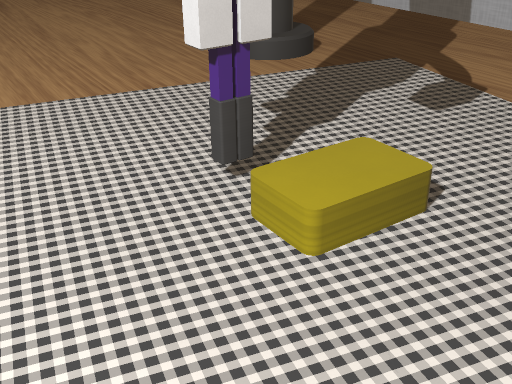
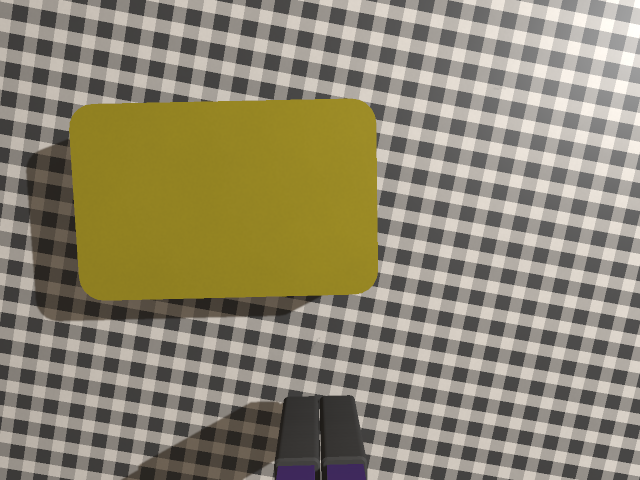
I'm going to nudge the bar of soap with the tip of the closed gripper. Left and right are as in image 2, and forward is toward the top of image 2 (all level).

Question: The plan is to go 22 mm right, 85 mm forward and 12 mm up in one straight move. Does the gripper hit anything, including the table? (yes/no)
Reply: yes
